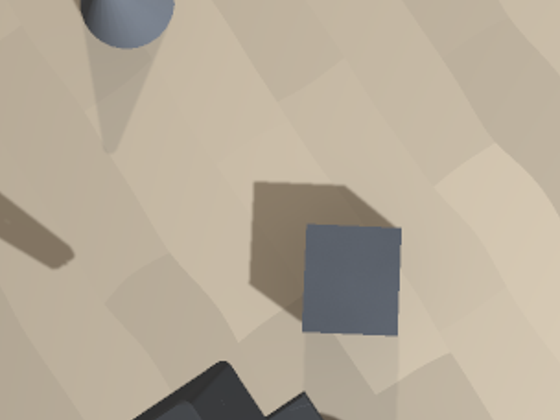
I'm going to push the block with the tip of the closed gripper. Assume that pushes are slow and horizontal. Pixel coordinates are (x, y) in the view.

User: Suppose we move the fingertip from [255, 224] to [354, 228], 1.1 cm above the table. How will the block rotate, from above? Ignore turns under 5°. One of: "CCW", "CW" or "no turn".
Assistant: CW
